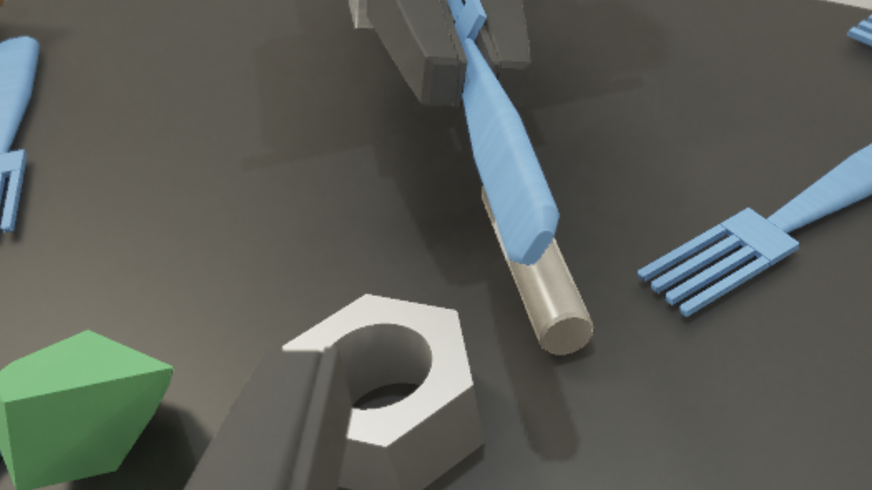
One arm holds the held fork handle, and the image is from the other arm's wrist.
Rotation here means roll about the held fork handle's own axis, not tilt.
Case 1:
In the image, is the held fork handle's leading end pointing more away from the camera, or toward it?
toward
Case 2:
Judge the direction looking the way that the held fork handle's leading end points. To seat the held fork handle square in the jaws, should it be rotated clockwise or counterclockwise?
clockwise
